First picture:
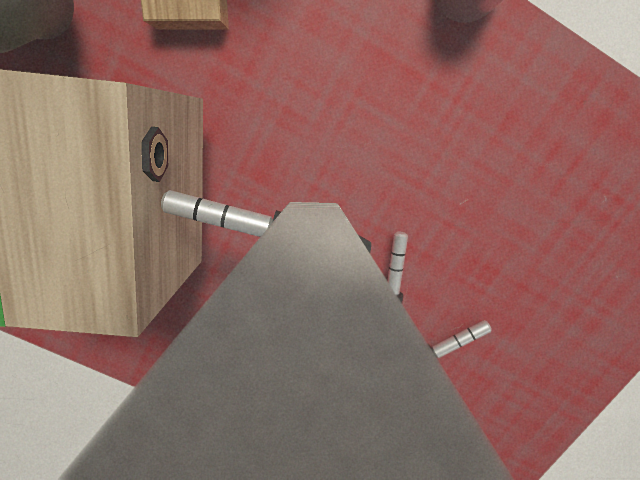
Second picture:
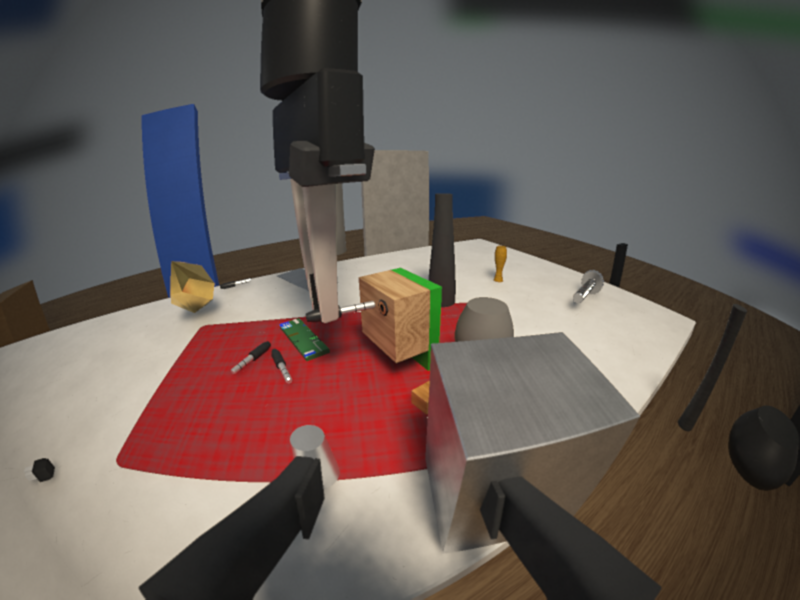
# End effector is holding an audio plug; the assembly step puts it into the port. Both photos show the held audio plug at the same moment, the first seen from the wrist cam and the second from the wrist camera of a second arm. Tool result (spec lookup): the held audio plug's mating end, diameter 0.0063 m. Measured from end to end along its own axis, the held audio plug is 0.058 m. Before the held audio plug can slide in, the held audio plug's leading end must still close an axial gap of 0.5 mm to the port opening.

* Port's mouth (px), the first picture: (159, 155)
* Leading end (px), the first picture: (164, 200)
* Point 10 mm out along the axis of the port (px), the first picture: (197, 159)
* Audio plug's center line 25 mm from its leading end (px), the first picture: (254, 223)
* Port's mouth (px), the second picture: (382, 308)
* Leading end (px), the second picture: (374, 304)
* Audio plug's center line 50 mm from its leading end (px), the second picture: (316, 315)
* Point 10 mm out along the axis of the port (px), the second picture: (371, 311)
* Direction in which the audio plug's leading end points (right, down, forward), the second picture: [0.92, -0.18, 0.35]
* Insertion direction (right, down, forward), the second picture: [0.84, -0.24, 0.48]
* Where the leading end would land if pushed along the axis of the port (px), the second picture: (375, 304)
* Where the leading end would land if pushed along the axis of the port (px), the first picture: (162, 200)

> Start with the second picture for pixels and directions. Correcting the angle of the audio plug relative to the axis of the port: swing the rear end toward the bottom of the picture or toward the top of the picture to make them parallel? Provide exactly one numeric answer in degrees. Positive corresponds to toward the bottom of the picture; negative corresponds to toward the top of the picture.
4

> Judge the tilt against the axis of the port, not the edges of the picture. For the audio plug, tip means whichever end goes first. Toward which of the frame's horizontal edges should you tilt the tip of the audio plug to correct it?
Toward the top edge

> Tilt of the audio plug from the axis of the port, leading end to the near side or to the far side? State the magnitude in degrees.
Near side, 9 degrees

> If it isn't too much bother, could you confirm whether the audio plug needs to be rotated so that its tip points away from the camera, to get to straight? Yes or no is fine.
Yes

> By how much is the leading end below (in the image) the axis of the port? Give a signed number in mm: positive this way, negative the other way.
-4.6

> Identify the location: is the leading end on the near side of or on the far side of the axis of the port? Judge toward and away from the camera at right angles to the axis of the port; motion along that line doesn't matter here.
Far side

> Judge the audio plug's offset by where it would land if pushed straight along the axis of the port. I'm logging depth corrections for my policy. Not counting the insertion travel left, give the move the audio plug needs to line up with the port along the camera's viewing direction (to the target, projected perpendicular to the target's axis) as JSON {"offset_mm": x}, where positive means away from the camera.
{"offset_mm": -11.4}
